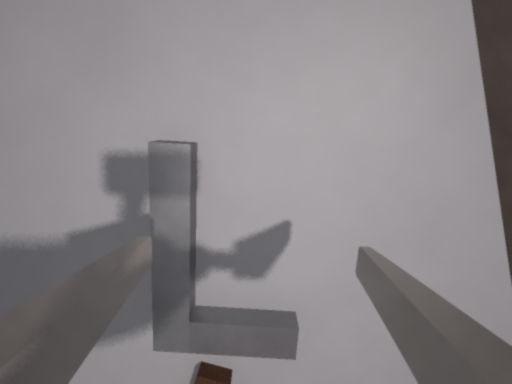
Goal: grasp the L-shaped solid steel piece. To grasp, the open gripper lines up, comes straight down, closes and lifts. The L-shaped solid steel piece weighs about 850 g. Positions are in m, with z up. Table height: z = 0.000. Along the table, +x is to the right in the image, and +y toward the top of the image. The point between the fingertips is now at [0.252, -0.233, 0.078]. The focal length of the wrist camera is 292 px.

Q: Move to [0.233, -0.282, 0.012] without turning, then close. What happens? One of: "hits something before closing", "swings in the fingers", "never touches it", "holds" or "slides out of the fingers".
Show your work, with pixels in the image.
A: Open fingertips: [164, 275] and [292, 281]
Their height above the table: 0.012 m
Way in: a finger hits the L-shaped solid steel piece at [161, 287].
Answer: hits something before closing

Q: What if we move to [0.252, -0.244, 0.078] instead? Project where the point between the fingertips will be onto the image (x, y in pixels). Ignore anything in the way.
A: [254, 276]

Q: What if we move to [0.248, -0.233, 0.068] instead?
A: [246, 245]
